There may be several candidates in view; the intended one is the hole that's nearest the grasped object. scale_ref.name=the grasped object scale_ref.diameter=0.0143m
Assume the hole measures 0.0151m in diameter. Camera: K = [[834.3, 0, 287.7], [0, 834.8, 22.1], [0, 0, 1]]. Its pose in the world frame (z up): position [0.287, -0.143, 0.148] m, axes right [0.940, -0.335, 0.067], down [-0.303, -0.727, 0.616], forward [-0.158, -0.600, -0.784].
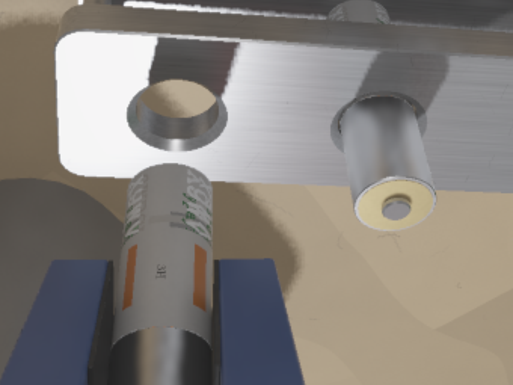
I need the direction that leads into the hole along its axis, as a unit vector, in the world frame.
[0.00, 0.00, -1.00]
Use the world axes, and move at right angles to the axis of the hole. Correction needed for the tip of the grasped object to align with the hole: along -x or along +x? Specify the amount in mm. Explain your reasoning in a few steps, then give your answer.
Move right ≈ 0.5 mm, along [0.89, -0.45, 0.00]
Move farther from the camera ≈ -3.0 mm, along [-0.45, -0.89, 0.00]
x: 0.5 × 0.89 + -3.0 × -0.45 = 1.8 mm
Answer: 1.8 mm +x
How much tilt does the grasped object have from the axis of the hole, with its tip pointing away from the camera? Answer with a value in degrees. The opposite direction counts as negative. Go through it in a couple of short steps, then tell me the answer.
Tip at (170, 189)
30 mm back along its center line: (161, 353)
If it were straight, that would be at (161, 353)
The difference has a component of 0.0 px closer to the camera
At about 3.85 px/mm, that's 0.0 / 3.85 = 0.0 mm
Its tail end leans asin(0.0 / 30) = 0° that way
Answer: 0
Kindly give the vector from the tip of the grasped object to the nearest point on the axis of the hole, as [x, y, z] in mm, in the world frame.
[1.8, 2.4, 0.0]
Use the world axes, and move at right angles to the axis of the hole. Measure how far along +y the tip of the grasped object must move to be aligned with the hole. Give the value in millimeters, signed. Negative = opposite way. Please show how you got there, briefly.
Move right ≈ 0.5 mm, along [0.89, -0.45, 0.00]
Move farther from the camera ≈ -3.0 mm, along [-0.45, -0.89, 0.00]
y: 0.5 × -0.45 + -3.0 × -0.89 = 2.4 mm
Answer: 2.4
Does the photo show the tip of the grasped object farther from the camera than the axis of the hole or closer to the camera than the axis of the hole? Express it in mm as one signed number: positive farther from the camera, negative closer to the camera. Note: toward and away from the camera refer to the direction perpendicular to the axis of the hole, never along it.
3.0
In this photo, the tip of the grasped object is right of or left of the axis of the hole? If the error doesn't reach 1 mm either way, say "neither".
neither
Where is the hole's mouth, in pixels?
(177, 117)
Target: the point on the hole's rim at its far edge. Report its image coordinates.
(175, 146)
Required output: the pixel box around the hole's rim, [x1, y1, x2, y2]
[135, 86, 219, 146]
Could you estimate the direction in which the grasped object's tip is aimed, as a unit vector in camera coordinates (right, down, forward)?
[-0.07, -0.62, 0.78]
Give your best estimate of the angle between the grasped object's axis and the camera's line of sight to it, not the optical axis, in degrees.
49
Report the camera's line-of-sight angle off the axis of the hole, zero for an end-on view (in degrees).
45
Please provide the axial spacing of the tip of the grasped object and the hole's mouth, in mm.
14.6
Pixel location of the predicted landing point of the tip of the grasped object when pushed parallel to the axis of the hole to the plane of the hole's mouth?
(174, 128)
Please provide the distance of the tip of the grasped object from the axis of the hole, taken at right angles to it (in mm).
3.0
